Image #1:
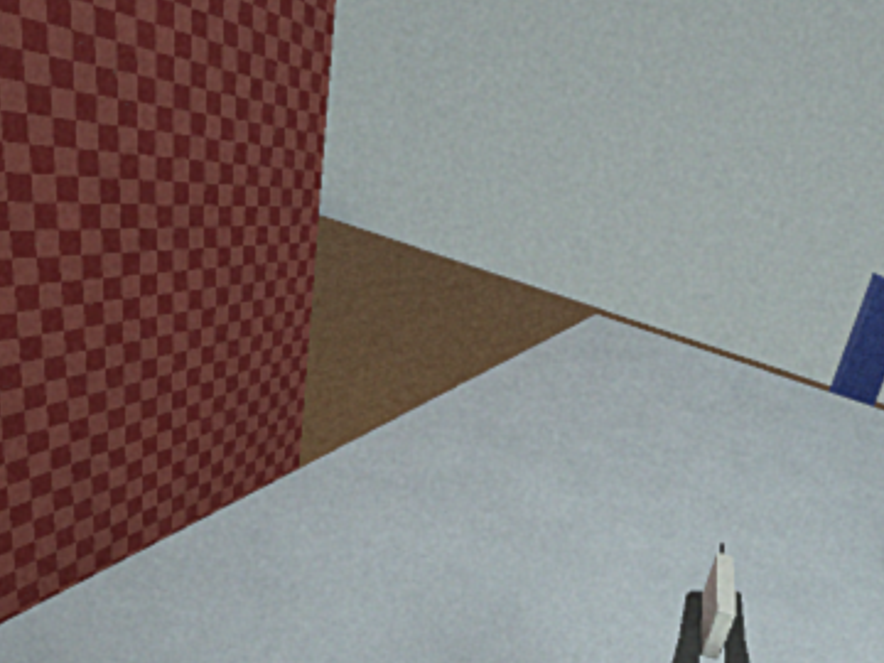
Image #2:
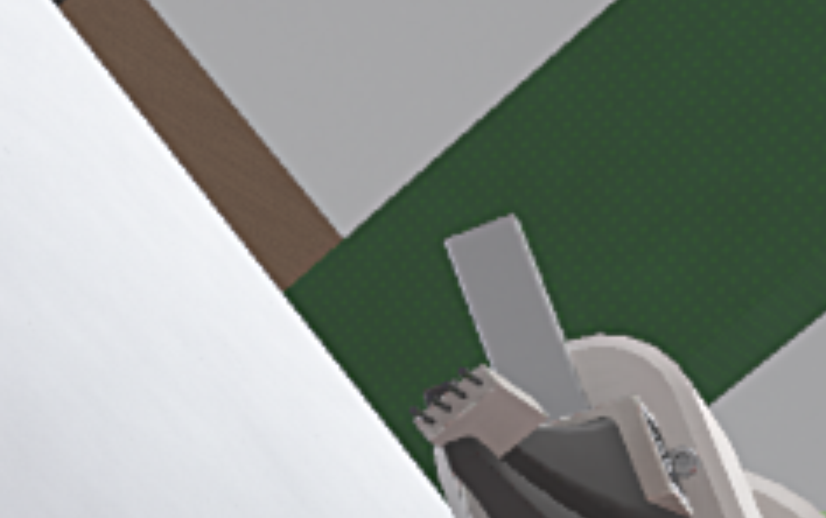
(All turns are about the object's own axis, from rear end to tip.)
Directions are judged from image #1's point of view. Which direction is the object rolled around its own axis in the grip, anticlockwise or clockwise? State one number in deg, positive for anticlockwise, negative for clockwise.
-19
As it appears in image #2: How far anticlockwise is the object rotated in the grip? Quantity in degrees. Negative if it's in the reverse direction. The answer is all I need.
19
